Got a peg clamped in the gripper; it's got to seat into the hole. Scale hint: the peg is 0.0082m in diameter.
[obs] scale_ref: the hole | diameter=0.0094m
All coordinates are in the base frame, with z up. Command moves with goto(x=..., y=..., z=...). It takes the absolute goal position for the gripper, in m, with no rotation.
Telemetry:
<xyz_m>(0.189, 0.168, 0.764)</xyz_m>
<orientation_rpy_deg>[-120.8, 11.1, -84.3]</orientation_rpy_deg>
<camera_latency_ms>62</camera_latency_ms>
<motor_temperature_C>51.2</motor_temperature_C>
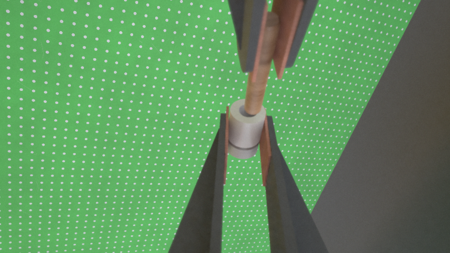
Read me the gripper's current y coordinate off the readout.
0.168 m
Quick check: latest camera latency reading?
62 ms
